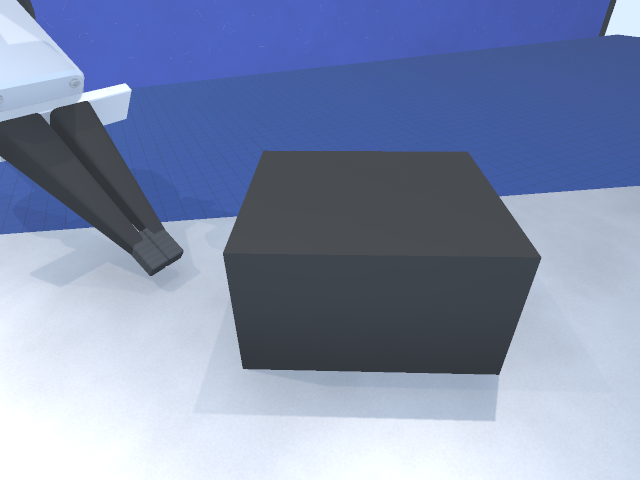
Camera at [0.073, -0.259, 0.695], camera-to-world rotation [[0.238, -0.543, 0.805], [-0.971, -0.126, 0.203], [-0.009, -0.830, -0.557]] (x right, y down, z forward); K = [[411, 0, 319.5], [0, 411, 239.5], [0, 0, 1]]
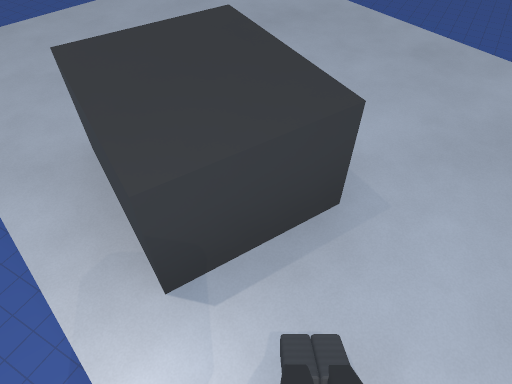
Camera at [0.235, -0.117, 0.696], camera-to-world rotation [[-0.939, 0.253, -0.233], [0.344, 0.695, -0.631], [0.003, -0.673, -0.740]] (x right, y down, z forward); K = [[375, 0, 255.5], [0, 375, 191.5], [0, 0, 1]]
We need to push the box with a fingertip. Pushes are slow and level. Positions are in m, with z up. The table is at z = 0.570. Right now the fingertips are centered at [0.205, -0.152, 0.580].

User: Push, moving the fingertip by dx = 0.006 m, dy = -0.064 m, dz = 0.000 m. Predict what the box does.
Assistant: It slides along with almost no turn.
